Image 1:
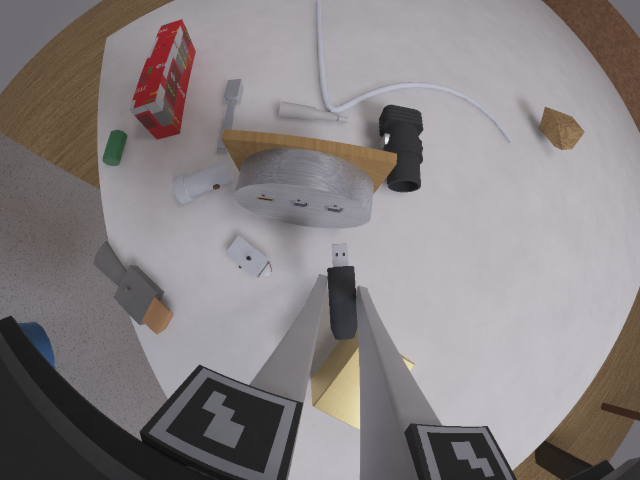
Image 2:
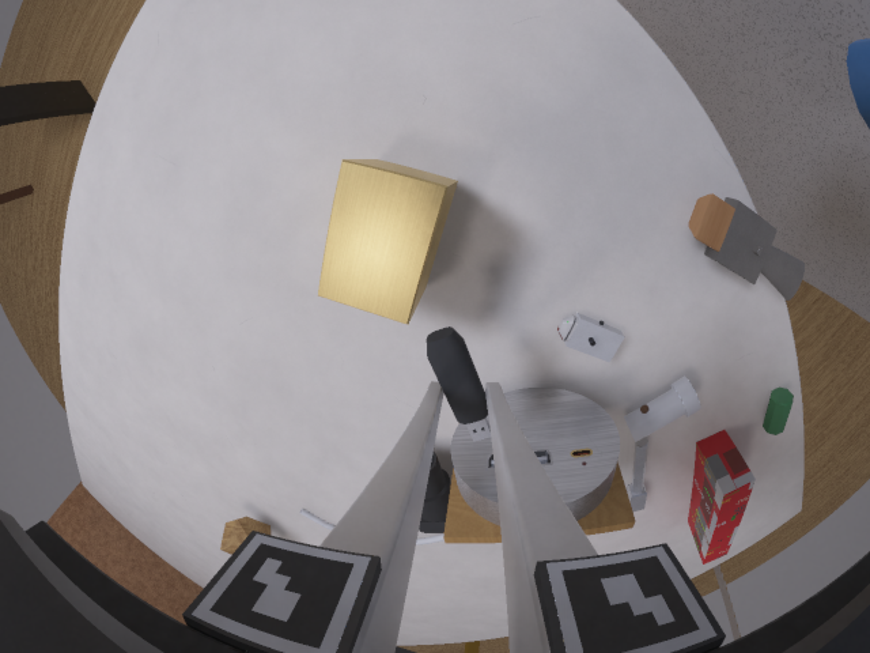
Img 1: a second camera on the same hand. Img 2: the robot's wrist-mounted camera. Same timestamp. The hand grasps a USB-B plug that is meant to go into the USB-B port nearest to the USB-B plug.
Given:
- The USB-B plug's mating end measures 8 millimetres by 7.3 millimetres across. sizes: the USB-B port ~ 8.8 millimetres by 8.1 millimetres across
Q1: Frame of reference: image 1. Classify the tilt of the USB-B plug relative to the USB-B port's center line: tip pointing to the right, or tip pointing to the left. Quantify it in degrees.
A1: left, 11.6°
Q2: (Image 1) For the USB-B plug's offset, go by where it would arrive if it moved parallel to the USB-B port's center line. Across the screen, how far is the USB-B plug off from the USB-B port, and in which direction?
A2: 5 mm to the right
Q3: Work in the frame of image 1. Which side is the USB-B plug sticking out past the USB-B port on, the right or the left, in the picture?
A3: right
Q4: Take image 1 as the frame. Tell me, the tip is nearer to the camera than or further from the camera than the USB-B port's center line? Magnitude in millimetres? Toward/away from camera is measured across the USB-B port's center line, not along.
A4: nearer, 1 mm
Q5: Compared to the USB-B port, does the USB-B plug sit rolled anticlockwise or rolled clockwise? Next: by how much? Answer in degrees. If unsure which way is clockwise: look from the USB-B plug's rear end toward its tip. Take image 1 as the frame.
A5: anticlockwise, 4.3°
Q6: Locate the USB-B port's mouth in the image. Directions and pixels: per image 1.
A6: (333, 209)
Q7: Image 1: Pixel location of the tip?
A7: (339, 244)
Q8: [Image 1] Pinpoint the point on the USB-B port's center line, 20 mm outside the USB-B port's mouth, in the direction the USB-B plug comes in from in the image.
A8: (328, 244)
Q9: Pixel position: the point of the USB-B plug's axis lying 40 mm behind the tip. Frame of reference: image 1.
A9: (343, 320)
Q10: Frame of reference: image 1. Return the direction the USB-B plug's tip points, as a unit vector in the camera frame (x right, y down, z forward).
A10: [-0.06, -0.98, 0.17]
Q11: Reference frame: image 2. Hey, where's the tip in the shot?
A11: (482, 433)
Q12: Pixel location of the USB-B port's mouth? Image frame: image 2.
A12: (498, 460)
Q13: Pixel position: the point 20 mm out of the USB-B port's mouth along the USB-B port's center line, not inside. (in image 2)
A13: (495, 429)
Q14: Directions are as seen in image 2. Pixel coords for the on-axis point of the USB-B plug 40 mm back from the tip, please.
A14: (449, 356)
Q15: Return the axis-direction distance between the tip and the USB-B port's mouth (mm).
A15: 19 mm
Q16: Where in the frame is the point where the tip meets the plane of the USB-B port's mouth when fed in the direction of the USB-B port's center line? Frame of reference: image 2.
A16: (486, 463)
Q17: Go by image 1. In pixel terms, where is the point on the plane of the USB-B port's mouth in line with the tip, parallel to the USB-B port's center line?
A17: (343, 210)
